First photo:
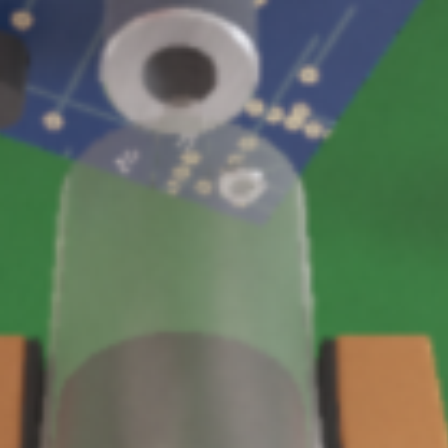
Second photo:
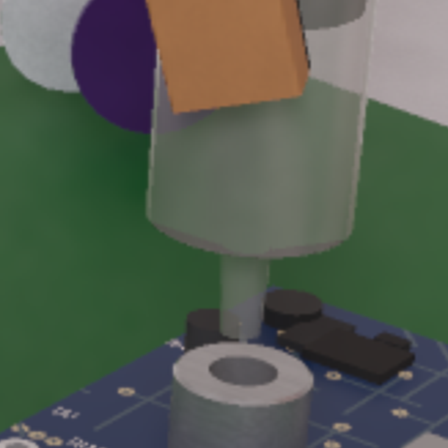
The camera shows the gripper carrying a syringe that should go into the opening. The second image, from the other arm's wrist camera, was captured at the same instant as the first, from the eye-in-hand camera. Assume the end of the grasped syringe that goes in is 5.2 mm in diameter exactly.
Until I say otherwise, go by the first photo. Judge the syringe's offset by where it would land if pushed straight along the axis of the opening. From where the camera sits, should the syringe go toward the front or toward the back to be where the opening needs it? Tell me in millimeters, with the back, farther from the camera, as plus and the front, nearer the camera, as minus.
-0.7 mm
